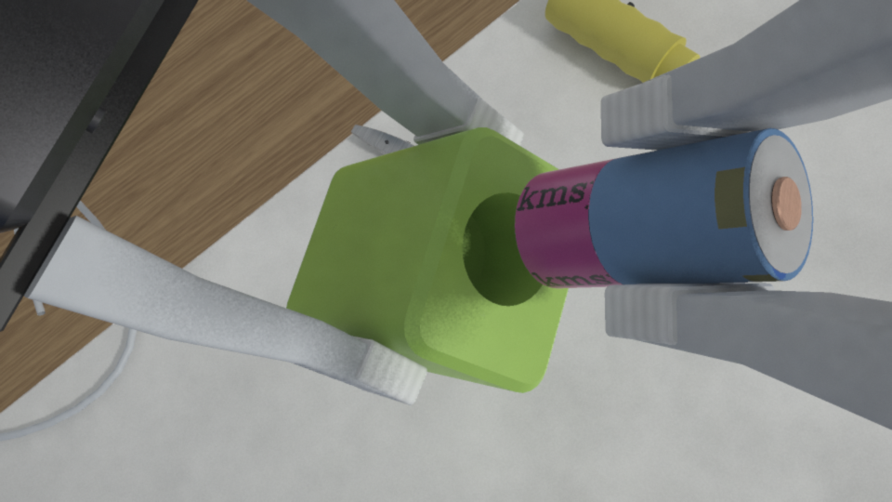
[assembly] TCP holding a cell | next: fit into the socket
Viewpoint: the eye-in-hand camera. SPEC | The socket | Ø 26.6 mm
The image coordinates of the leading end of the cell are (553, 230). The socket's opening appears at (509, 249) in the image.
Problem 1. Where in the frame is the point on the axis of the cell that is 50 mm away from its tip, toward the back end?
(782, 204)

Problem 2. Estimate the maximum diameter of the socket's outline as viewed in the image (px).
113 px

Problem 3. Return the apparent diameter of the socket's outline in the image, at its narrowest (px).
89 px

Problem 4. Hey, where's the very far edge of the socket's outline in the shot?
(551, 246)

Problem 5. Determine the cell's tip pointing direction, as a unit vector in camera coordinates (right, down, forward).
[-0.65, 0.06, 0.76]

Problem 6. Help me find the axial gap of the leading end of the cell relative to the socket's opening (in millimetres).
12 mm

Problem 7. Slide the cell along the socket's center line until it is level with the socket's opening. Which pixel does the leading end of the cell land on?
(520, 232)

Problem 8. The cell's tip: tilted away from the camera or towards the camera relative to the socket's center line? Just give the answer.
towards

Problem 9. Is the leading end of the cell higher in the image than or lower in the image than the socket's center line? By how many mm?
higher, 4 mm

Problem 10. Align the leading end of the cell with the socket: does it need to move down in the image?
yes

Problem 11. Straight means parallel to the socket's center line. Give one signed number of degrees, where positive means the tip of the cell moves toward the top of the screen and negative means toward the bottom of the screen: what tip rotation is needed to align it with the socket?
2

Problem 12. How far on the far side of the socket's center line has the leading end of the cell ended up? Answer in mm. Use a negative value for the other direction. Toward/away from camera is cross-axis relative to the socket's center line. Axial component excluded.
4

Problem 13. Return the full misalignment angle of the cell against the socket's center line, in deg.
8°
